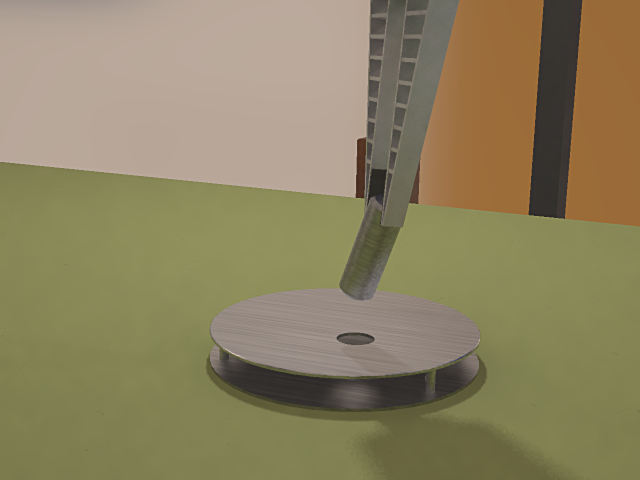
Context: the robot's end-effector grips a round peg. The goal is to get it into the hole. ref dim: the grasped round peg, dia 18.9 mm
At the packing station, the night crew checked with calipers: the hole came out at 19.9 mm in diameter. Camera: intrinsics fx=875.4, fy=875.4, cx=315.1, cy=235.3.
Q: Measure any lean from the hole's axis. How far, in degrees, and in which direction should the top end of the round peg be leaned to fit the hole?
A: 16.8° to the left
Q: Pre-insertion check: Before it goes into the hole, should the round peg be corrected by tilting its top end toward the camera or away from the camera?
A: Its top end should be tilted 13.8° away from the camera.
